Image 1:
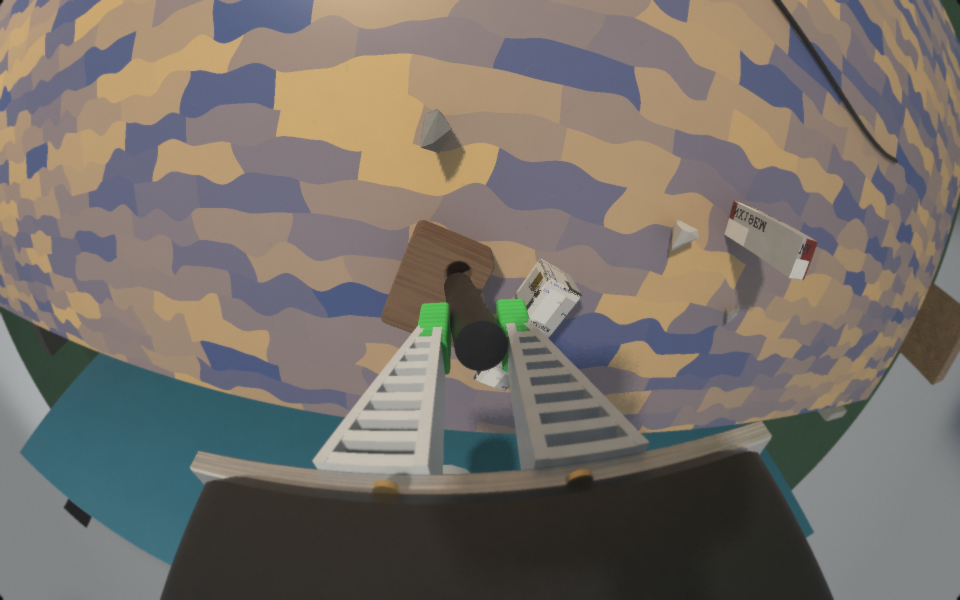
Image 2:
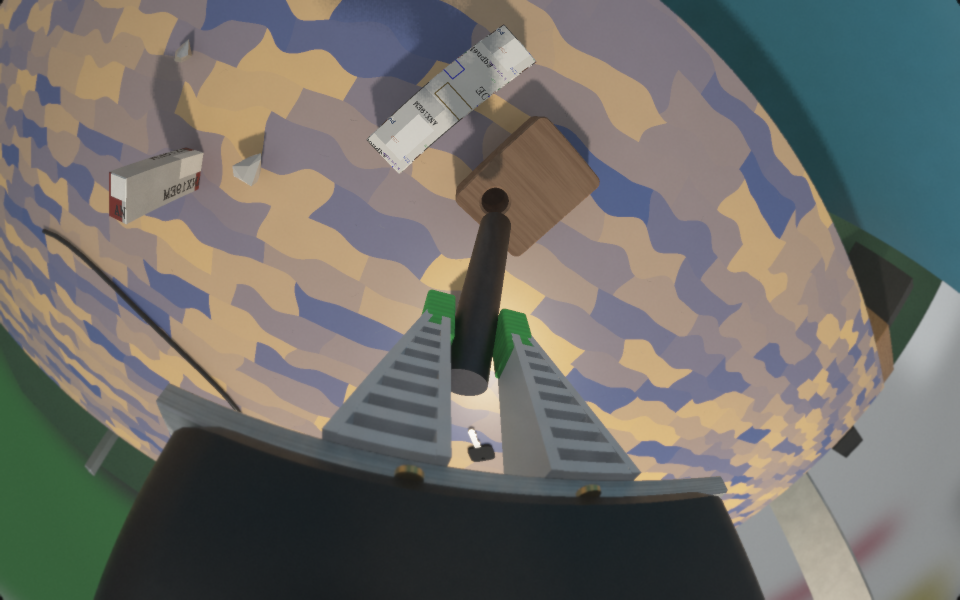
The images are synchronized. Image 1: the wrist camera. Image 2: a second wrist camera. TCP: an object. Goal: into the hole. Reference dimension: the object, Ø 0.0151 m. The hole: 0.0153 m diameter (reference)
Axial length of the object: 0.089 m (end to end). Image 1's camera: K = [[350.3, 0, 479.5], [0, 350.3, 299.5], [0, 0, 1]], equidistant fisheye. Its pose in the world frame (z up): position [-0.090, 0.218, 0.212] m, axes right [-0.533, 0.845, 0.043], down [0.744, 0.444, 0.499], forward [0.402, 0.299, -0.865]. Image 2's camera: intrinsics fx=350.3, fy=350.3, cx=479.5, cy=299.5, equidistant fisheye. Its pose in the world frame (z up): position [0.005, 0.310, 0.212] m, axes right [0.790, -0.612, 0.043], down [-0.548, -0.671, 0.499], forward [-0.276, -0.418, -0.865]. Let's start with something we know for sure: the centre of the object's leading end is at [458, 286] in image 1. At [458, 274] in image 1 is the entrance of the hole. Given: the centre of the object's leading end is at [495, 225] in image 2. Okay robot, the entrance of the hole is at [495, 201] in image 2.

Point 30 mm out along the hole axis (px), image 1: [458, 299]
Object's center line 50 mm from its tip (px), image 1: [467, 311]
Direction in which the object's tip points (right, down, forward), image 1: [-0.13, -0.22, 0.97]
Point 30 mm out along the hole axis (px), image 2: [500, 216]
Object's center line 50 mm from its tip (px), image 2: [481, 295]
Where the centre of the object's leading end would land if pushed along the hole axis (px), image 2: [491, 210]
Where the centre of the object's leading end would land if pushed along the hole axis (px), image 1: [458, 265]
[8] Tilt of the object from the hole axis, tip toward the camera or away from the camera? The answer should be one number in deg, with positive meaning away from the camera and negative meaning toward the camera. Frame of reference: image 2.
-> -10
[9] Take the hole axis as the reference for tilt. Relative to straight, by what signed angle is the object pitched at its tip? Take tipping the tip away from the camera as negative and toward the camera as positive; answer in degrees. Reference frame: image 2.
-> +10°
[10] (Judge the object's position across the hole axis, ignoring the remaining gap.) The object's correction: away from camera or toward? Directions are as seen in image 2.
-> Toward the camera.
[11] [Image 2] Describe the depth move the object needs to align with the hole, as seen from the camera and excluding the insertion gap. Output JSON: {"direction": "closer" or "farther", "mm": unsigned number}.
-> {"direction": "closer", "mm": 4.5}
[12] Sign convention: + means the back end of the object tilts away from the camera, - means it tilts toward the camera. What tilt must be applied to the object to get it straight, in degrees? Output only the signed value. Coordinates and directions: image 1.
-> +17
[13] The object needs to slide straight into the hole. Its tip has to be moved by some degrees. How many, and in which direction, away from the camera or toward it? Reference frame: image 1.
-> 17 degrees, toward the camera.
